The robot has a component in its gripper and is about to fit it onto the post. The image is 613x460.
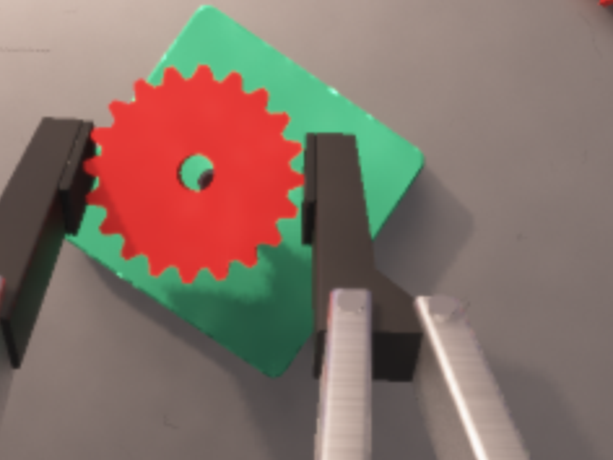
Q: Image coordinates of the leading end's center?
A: (199, 172)

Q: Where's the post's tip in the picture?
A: (211, 182)

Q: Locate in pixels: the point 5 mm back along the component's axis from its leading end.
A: (196, 173)

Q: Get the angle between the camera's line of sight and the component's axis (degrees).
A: 5

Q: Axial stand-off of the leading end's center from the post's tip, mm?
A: Can't tell exactly when looking along the axis: roughly 0 to 13 mm. A look from the side would help.

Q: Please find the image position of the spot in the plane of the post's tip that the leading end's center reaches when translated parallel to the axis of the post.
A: (200, 172)

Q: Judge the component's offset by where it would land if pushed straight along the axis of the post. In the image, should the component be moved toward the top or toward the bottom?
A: Bottom

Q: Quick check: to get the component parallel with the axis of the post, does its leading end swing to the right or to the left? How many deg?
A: 0 degrees
